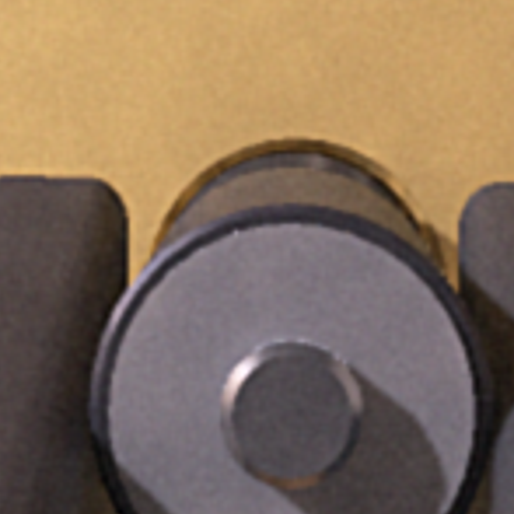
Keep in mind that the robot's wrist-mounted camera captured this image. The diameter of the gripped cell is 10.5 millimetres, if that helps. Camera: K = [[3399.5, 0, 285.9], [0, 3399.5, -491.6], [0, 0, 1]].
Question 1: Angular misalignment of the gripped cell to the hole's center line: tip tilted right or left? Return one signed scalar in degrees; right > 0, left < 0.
0
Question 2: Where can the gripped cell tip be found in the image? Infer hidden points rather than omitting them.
[292, 291]
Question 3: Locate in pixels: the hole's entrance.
[296, 292]
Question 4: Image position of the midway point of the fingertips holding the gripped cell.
[292, 312]
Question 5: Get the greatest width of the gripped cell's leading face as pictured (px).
267 px
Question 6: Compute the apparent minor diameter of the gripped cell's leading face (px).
259 px
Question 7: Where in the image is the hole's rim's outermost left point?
[156, 292]
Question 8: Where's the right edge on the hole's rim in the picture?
[436, 292]
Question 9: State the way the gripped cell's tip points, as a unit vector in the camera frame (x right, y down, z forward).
[0.00, 0.16, 0.99]
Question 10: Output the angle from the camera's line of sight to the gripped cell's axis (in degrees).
4 degrees
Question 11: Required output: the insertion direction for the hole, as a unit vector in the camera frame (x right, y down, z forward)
[0.00, 0.16, 0.99]
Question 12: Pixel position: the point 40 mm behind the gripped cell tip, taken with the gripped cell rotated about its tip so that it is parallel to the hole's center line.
[291, 395]
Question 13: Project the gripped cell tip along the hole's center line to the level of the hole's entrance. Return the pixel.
[292, 289]
